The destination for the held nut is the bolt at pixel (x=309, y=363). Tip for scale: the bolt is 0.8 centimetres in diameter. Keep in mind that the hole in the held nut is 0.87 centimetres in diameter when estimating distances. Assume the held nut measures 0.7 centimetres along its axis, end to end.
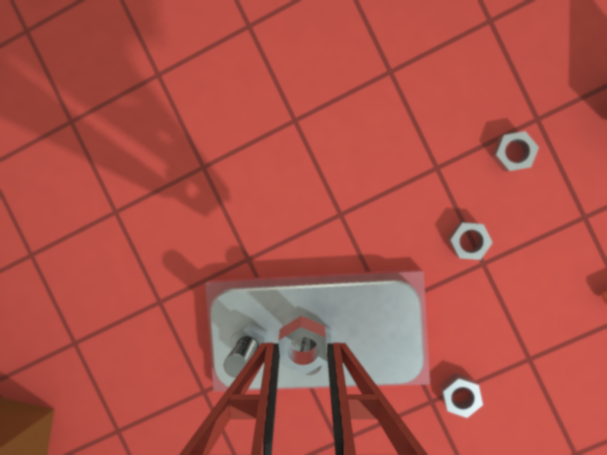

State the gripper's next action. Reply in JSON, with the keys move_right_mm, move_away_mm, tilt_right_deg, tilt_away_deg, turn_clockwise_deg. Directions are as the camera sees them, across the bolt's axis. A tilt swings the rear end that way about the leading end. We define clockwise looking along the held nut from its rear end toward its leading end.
{"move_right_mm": 3.7, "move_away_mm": 11.0, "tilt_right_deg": -8, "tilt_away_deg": -13, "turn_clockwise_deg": 0}
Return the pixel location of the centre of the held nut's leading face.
(303, 338)
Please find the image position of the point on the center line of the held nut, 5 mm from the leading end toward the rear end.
(303, 347)
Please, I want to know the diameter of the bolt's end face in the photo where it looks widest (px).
25
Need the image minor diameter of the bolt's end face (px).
24
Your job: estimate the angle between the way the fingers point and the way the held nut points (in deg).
0.0
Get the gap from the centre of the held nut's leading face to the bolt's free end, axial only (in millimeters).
13.5
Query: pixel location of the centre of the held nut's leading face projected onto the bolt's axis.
(305, 378)
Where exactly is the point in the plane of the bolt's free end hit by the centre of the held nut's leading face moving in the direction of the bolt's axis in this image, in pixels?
(306, 326)
